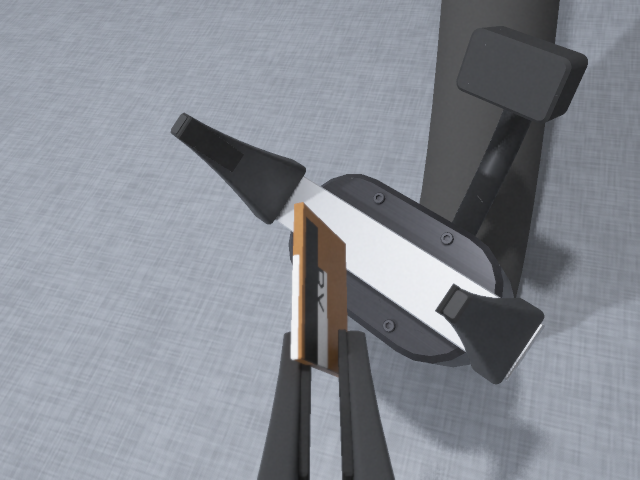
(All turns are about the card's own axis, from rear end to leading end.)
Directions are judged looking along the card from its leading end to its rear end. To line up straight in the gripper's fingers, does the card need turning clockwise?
no
